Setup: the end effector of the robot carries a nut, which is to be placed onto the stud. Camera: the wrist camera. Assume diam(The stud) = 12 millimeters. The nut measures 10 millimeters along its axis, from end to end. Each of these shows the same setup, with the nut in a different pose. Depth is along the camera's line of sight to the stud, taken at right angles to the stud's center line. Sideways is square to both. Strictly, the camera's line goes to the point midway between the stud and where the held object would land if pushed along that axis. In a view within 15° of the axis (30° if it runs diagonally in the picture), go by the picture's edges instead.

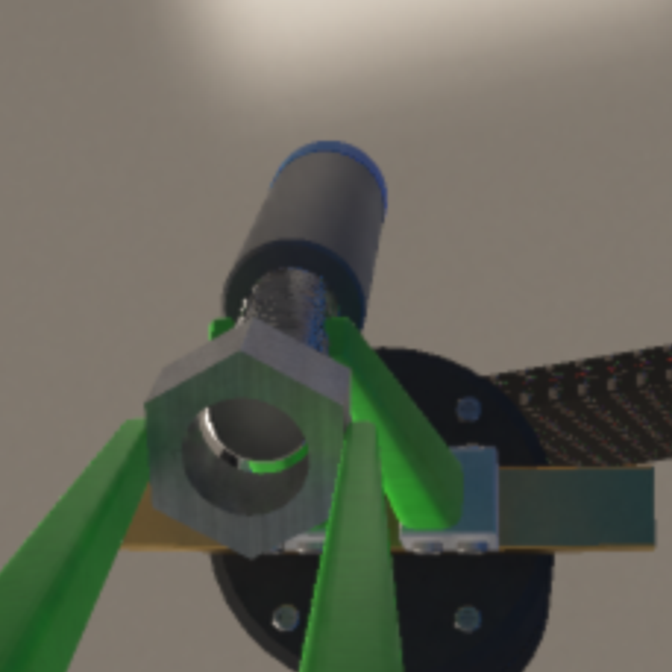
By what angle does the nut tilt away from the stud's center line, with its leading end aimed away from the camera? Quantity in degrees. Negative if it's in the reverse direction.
0.4

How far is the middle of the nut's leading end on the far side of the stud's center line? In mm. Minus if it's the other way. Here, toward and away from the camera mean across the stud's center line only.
0.2

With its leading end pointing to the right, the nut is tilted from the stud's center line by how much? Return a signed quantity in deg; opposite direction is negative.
0.3
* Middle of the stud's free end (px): (259, 413)

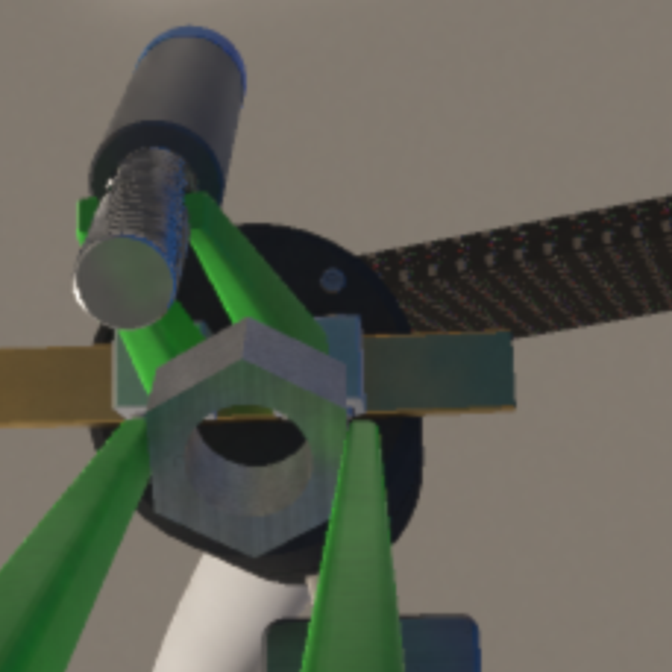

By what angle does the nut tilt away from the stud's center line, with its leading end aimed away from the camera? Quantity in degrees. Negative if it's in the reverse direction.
-0.2

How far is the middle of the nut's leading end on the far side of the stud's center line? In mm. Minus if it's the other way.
4.7

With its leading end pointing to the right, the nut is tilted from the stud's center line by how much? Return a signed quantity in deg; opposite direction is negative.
0.7

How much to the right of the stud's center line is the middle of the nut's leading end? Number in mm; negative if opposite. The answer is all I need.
16.2
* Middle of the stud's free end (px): (124, 283)

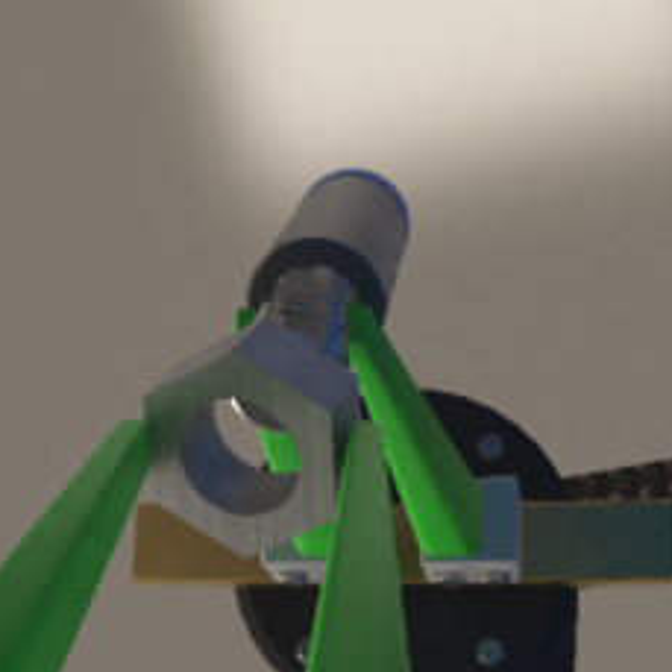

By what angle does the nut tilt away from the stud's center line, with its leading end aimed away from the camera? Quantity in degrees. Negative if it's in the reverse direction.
-9.0

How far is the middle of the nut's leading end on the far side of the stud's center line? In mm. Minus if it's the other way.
1.4

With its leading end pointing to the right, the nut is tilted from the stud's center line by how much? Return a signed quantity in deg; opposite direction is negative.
7.4

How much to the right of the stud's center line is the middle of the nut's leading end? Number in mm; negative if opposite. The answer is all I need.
0.6
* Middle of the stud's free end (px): (280, 383)

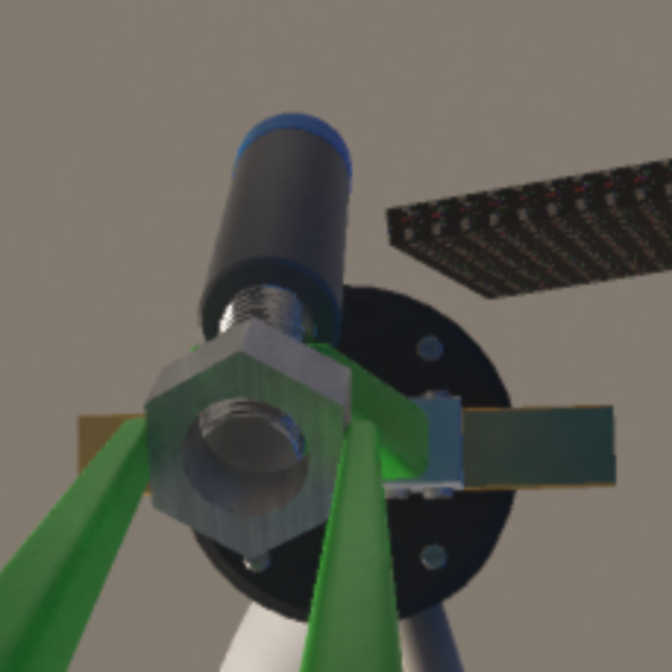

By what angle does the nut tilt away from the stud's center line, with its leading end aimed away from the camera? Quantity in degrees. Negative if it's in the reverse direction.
7.0

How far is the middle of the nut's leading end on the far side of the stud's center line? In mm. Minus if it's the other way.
-6.7

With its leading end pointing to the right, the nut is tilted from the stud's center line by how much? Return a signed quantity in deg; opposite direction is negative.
4.0

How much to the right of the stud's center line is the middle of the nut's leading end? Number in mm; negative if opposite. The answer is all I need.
0.5
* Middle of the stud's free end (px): (247, 463)

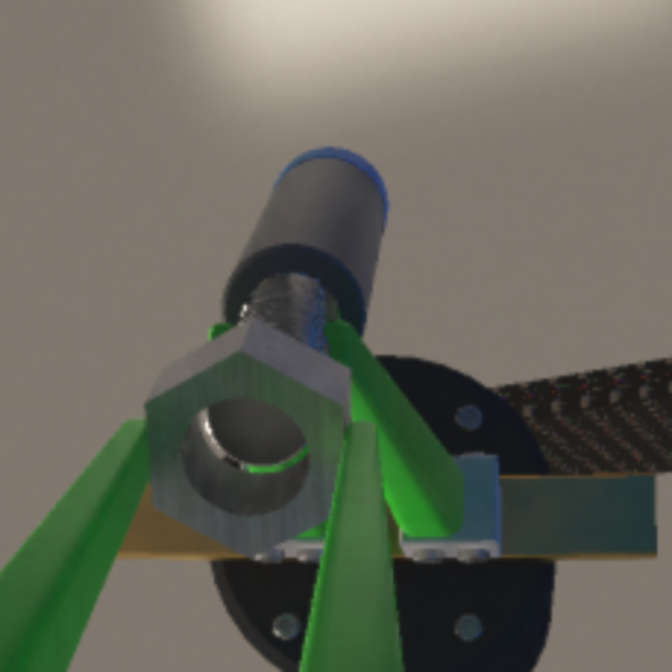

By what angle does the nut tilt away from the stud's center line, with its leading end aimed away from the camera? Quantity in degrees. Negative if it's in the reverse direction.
0.0

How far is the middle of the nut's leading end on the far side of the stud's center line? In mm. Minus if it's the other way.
0.0

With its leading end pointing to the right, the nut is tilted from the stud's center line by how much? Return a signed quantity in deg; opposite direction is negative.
0.0

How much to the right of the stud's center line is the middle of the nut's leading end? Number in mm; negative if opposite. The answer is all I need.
0.0
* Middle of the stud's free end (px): (258, 417)

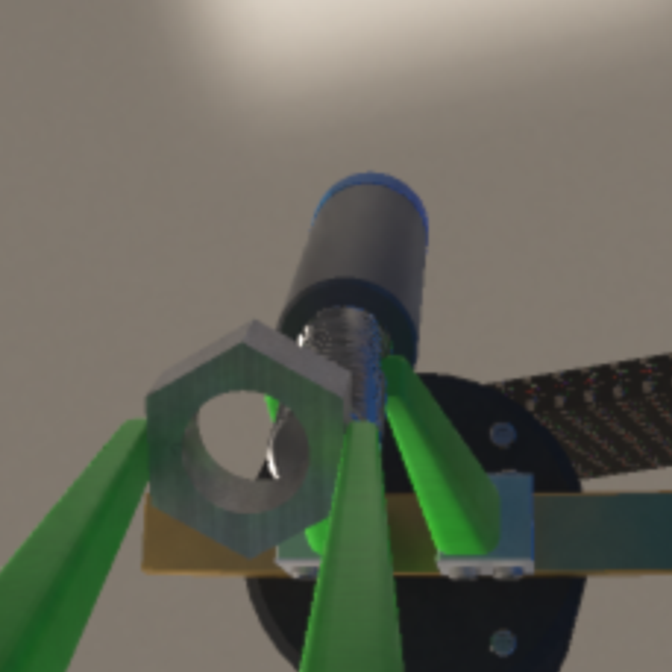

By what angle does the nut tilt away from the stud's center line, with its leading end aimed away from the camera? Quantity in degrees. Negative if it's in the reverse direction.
6.0

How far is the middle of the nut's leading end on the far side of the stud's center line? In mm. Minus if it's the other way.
-2.4

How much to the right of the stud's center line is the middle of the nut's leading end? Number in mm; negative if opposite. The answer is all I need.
-7.4
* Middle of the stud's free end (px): (322, 456)

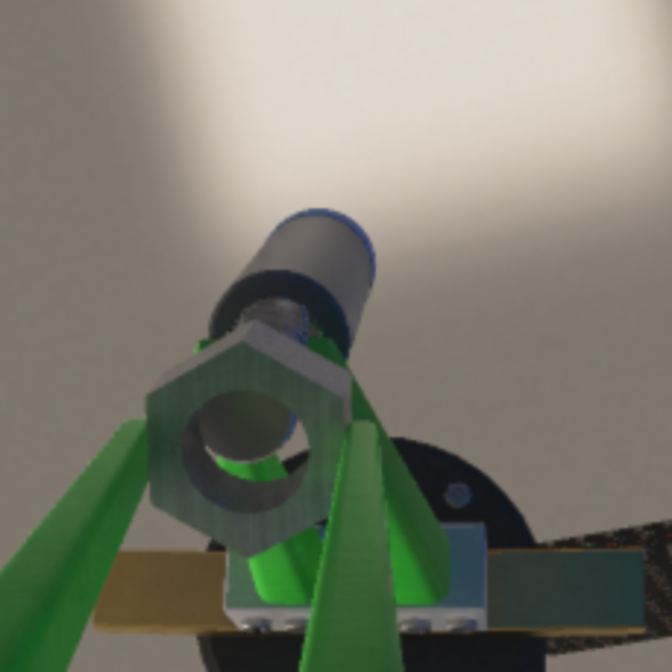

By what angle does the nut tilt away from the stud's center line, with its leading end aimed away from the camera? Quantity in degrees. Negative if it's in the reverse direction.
0.0

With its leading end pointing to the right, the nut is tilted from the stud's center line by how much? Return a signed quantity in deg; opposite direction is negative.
0.0

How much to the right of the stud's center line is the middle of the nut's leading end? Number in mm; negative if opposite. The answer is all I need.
2.2
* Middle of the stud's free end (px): (240, 411)

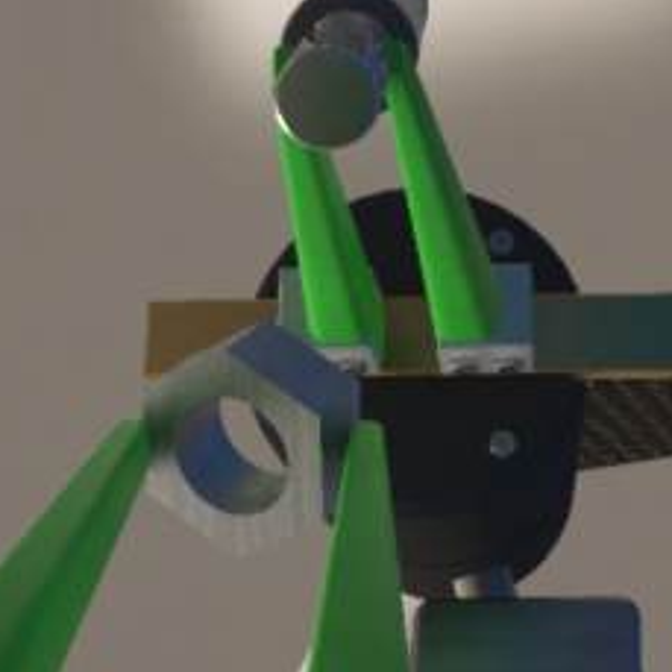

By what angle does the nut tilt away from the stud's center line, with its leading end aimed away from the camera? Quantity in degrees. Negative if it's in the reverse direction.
-7.3

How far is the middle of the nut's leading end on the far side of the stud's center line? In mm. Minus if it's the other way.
29.5

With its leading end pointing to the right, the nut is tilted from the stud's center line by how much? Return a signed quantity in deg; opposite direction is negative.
16.9
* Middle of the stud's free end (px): (326, 99)
